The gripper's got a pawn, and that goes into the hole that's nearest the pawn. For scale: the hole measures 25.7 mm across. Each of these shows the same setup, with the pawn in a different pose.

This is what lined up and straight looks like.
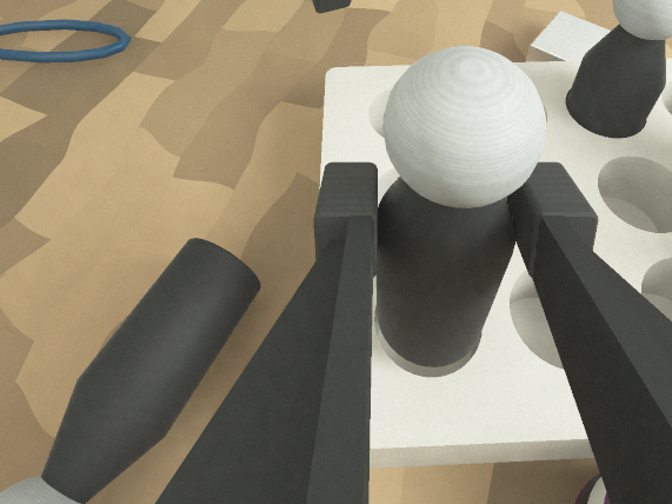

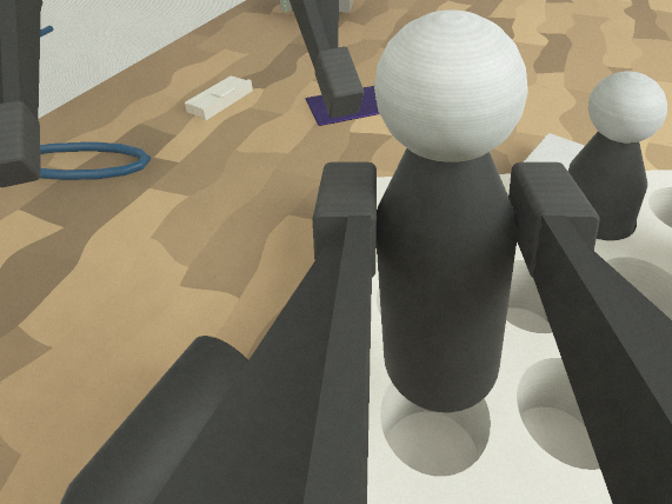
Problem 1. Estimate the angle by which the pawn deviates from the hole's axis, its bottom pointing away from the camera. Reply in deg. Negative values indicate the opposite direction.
1.8

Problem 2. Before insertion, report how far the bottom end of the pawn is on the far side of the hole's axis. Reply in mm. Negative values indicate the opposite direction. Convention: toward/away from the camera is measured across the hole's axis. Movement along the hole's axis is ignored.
0.4

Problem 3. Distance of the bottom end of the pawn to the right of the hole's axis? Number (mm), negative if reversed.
0.1
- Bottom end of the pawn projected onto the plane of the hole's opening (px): (435, 412)

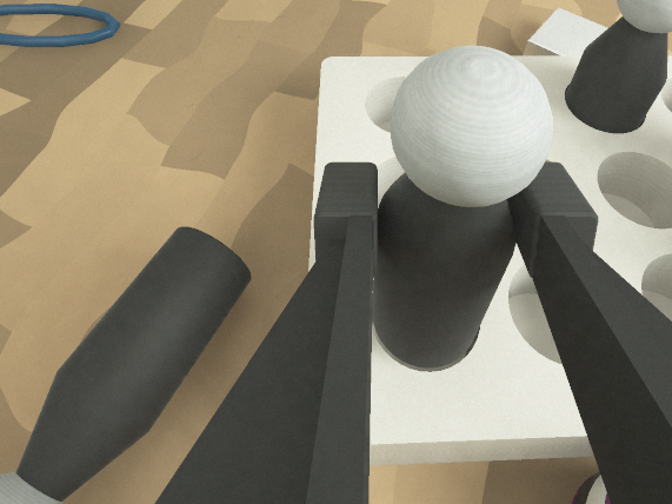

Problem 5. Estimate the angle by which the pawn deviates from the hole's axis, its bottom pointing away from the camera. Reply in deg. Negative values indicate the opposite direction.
0.0

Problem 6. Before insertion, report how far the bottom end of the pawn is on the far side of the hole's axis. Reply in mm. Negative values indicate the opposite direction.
0.0

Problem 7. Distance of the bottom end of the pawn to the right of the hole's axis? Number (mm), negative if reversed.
-0.1
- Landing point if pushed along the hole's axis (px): (424, 311)

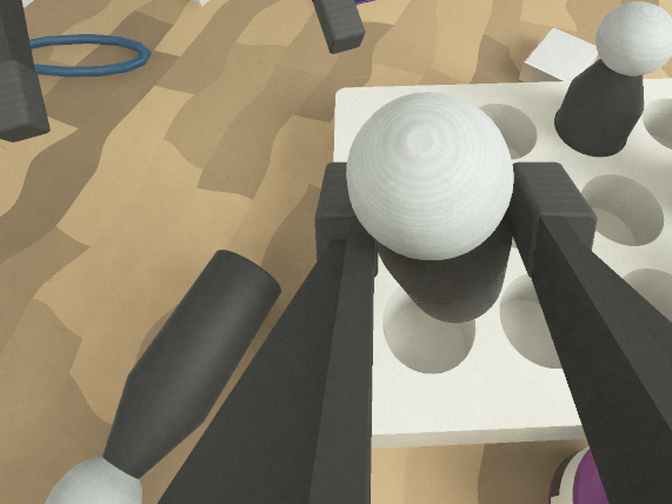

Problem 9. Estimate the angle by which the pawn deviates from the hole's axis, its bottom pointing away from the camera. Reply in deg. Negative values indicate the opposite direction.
14.2

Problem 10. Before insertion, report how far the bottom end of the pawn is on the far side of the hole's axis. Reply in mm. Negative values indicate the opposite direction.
5.8

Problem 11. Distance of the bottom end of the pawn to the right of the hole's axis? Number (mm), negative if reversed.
2.7
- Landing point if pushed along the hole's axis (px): (443, 305)

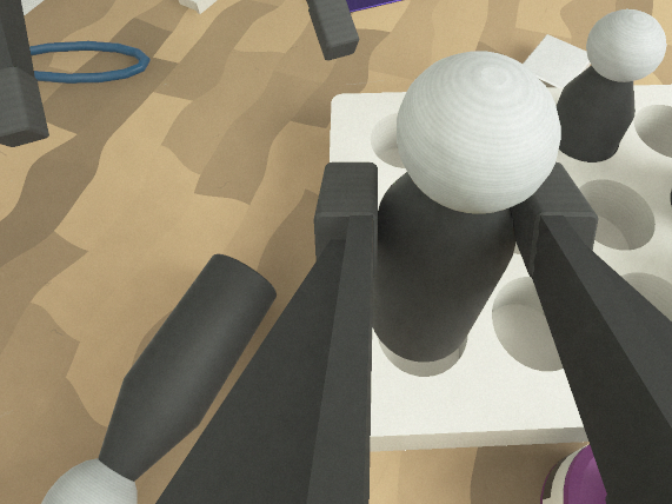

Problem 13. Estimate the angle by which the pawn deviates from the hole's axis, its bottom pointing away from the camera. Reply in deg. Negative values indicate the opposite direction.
-0.8

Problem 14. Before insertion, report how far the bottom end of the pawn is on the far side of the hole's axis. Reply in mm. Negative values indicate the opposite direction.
-4.7

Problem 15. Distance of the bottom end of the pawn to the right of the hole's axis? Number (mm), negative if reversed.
-1.4
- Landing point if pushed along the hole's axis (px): (414, 342)

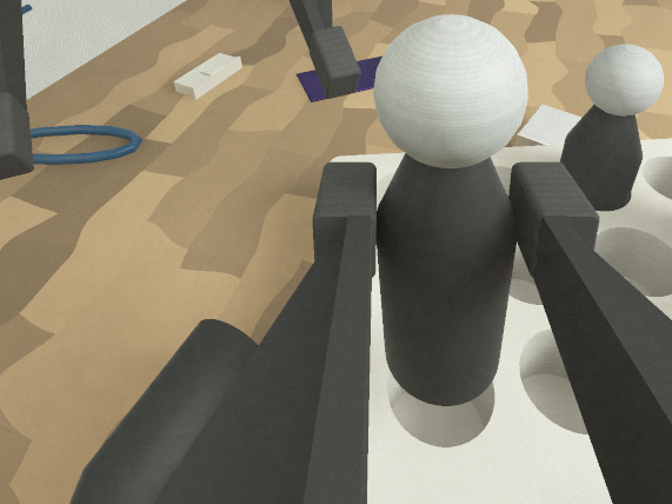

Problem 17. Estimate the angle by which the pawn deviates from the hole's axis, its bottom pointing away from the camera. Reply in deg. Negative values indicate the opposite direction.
0.5

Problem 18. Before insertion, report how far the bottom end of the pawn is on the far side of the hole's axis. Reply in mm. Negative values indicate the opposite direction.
-1.9

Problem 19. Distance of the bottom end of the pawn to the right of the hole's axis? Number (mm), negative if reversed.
-0.7
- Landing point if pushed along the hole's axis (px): (436, 394)

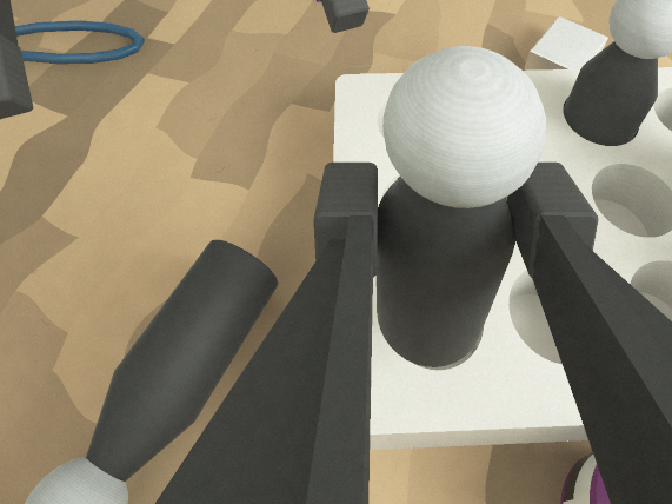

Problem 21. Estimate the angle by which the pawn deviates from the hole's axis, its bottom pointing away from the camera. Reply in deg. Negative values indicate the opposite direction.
-1.8

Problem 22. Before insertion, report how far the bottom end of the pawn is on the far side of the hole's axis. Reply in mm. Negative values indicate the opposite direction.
-4.8

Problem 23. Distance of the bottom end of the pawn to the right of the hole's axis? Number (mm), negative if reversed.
-1.5
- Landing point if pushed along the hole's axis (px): (424, 332)

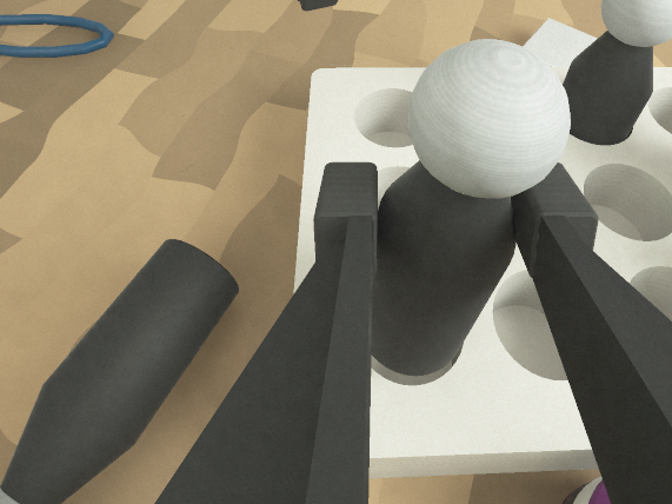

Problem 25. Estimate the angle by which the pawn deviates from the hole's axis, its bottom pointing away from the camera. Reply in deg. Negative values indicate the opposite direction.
-3.3

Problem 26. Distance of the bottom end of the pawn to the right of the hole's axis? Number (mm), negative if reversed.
0.0
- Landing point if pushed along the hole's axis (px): (409, 324)
